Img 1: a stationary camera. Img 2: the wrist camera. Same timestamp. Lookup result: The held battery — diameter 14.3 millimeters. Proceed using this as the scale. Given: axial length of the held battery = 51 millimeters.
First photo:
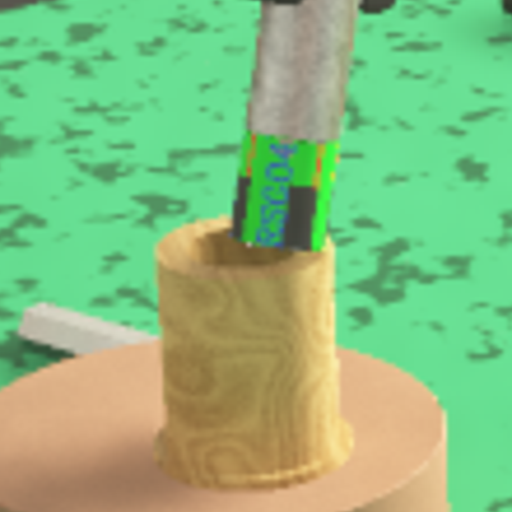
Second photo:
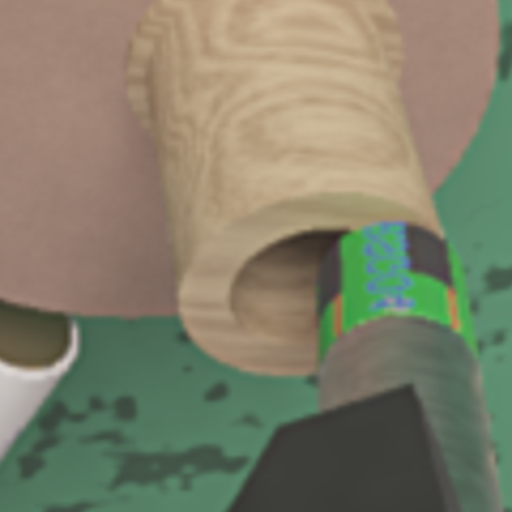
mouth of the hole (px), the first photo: (243, 247)
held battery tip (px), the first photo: (276, 244)
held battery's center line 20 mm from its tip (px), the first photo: (295, 112)
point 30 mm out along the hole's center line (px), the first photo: (234, 59)
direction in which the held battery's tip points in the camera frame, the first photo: [-0.15, 0.99, 0.07]
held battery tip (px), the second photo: (391, 284)
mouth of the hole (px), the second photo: (316, 288)
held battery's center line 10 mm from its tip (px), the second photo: (396, 341)
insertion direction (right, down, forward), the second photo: [-0.23, -0.71, 0.67]
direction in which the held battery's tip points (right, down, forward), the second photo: [-0.09, -0.48, 0.87]
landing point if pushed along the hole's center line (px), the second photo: (386, 267)
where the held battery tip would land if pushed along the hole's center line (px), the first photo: (277, 258)
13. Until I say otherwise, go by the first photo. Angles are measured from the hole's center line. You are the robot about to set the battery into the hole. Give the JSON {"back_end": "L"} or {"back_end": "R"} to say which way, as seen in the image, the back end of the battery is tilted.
{"back_end": "R"}
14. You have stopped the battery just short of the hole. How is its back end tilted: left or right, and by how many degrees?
Right, 11°
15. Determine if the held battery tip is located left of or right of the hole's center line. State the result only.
right
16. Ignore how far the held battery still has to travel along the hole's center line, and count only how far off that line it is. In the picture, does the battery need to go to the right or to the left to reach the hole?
It needs to go to the left.
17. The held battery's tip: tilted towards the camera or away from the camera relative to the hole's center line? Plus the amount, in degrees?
towards, 16°
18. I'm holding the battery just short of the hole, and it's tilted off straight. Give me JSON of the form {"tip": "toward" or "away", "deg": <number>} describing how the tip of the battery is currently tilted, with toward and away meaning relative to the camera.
{"tip": "toward", "deg": 16}
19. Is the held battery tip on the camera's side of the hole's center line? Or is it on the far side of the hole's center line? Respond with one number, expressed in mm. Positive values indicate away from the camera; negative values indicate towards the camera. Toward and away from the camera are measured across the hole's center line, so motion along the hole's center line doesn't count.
-5.1
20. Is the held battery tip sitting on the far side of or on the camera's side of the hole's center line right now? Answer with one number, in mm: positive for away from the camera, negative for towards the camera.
-5.1
